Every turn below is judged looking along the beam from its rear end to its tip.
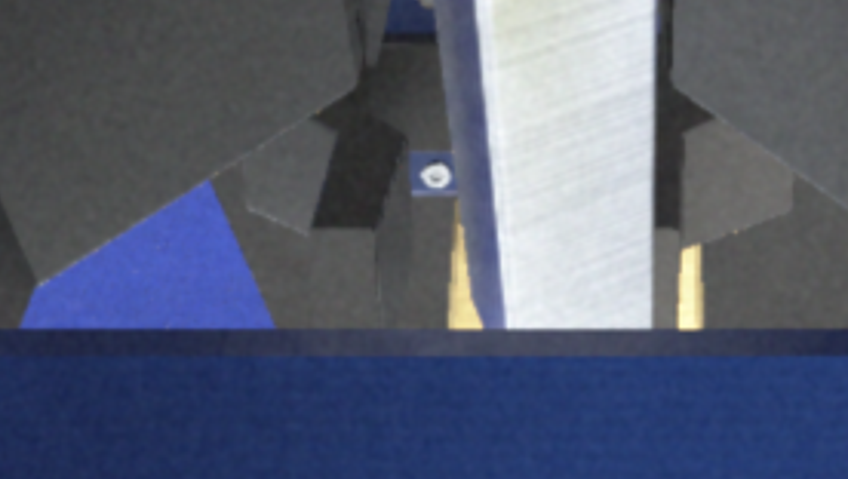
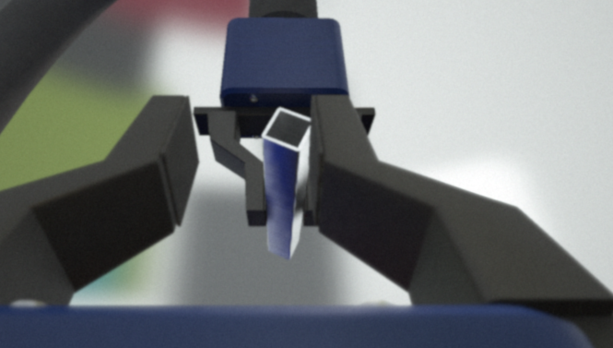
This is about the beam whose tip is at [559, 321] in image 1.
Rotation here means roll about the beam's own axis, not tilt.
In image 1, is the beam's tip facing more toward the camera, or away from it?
away

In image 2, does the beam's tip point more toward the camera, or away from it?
toward

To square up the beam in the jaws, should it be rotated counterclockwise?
no
